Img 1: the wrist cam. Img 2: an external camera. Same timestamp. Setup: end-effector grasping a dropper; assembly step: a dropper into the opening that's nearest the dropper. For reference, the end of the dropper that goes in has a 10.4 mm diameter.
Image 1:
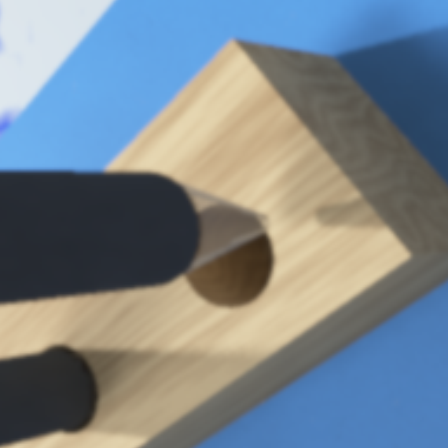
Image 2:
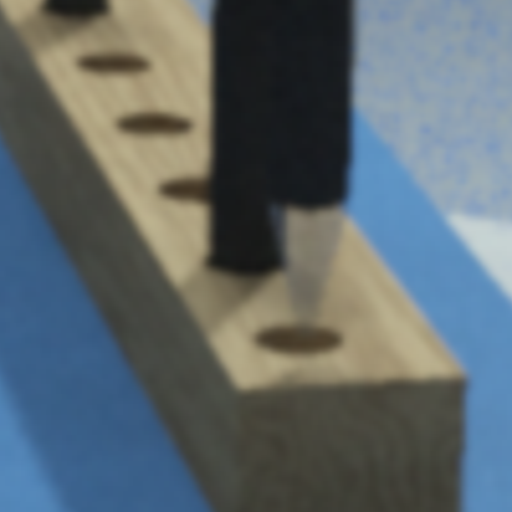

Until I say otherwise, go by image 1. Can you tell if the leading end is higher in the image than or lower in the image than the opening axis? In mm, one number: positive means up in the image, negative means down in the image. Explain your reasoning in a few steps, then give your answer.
Leading end at (261, 223), opening at (224, 255)
Gap along the axis ≈ 3.4 mm
Pushed straight in, it lands at (277, 222)
Its miss has a component of 29.6 px up in the image
Scale that way ≈ 8.75 px/mm
Offset = 29.6 / 8.75 = 3.4 mm
Final answer: 3.4
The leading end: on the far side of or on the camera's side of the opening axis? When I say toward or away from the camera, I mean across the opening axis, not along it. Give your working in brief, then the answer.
Image 1: leading end at (261, 223), opening at (224, 255)
Image 2: leading end at (305, 336), opening at (298, 339)
Let g be the gap along the axis, d the offset away from image 1's camera, and s the offset downward in image 1
s ≈ -3.4 mm
In image 1 it looks -4.2 mm out along the axis: 0.54 g + 0.84 d + 0.02 s = -4.2
In image 2 it looks 0.5 mm out along the axis: 0.94 g + 0.33 d + 0.11 s = 0.5
Solving: g = 3.4 mm, d = -7.1 mm
Final answer: camera's side
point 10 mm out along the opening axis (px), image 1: (173, 260)
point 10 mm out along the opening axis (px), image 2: (300, 269)
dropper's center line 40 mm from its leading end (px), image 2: (312, 48)
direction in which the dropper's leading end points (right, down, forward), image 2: [-0.06, 0.92, 0.38]
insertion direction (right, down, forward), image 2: [-0.06, 0.92, 0.38]
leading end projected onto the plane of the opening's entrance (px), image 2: (305, 359)
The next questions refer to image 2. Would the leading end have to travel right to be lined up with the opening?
no
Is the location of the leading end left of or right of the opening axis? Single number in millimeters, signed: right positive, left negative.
1.0
